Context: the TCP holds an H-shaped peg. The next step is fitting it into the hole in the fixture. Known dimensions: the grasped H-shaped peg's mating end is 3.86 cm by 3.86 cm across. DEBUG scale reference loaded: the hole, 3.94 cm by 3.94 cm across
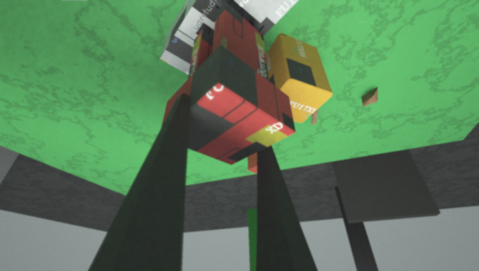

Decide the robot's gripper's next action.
Turn the H-shaped peg 3° counterclockwise, as seen from its rear end. Shift the H-shaped peg 0.6 mm right and 2.0 mm toward the camera. Then guide it straight in.

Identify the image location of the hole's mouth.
[229, 29]

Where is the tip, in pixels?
[228, 37]

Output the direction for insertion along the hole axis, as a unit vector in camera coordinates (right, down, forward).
[-0.01, -0.83, 0.56]

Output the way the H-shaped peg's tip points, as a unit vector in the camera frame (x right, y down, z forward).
[-0.01, -0.83, 0.56]

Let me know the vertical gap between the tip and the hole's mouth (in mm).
7.6

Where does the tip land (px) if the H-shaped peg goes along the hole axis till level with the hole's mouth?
[228, 32]

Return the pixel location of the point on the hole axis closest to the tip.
[229, 35]
